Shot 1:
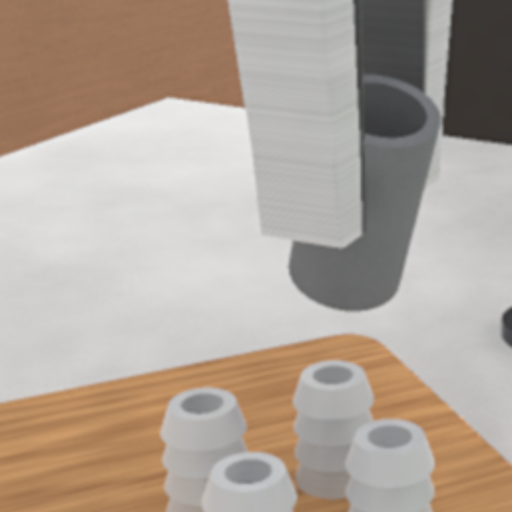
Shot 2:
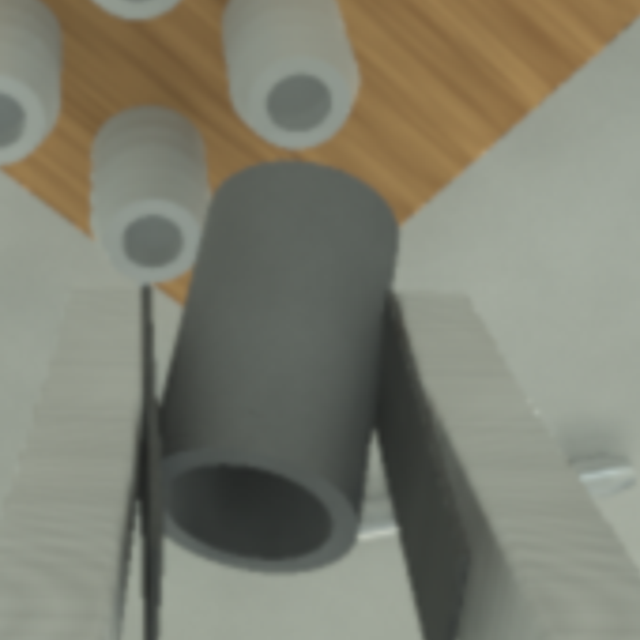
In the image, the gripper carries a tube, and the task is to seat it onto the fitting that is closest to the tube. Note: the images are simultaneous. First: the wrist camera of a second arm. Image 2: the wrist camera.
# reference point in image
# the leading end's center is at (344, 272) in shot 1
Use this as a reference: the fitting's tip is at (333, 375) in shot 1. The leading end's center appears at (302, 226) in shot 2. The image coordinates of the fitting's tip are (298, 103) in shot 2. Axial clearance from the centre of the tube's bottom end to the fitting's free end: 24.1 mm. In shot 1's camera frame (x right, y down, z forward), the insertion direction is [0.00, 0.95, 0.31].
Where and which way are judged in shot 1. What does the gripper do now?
Swing the tube's back end 10° to the left and 20° away from the viewer, pivoting on its leading end. Shift the tube 2.7 mm to the left and 3.4 mm away from the viewer. Then slide it straight on.
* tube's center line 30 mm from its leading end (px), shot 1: (370, 152)
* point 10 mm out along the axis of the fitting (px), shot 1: (332, 330)
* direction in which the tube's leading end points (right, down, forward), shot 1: [-0.20, 0.78, 0.59]
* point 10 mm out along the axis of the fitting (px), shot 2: (307, 140)
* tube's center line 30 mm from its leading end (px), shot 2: (262, 435)
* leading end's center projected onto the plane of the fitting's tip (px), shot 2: (282, 130)
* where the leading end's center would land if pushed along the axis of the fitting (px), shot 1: (346, 382)
